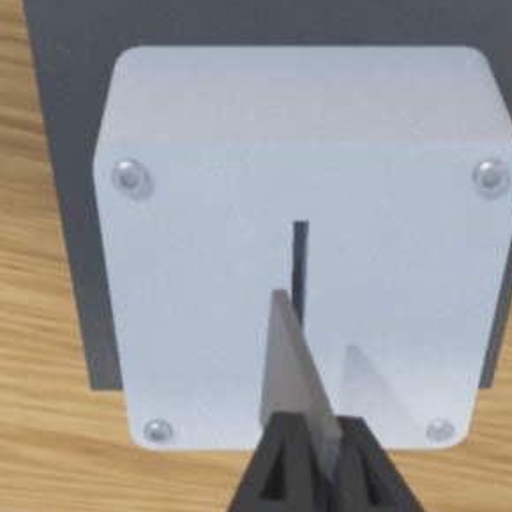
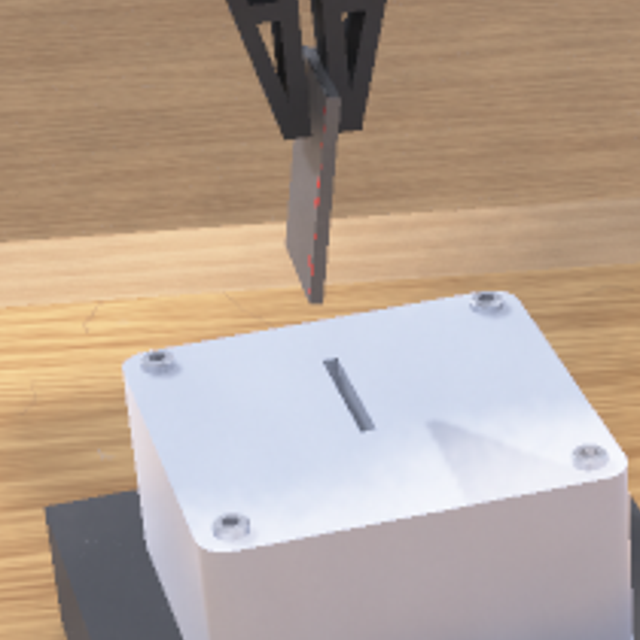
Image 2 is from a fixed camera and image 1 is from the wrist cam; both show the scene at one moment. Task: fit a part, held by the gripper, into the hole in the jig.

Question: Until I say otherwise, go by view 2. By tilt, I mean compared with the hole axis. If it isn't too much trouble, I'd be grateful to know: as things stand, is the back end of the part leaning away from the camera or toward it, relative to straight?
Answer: Away
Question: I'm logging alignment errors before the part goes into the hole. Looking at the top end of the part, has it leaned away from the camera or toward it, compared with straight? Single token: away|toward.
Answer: away
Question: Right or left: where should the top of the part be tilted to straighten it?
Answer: left
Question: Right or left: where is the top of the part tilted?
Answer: right
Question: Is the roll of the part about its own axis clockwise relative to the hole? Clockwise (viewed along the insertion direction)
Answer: Yes
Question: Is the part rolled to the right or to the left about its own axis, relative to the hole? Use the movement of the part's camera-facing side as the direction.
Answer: Left
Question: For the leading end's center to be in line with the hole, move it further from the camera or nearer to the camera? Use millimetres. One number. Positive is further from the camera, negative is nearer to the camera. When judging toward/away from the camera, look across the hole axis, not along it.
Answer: -0.7
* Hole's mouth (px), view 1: (298, 285)
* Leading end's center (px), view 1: (271, 357)
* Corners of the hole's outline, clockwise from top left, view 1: (293, 220), (309, 220), (303, 342), (289, 342)
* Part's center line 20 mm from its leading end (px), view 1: (300, 445)
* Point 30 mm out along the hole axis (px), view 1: (306, 408)
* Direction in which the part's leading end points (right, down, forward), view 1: [-0.19, -0.68, 0.71]
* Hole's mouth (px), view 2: (348, 394)
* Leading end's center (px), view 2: (303, 275)
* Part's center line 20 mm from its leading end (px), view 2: (314, 149)
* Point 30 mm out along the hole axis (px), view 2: (333, 218)
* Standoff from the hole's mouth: 20.6 mm
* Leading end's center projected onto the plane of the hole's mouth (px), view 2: (315, 394)
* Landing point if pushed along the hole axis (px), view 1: (269, 276)
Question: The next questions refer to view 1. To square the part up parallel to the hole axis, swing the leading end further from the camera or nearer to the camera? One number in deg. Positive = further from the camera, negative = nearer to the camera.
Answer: -3
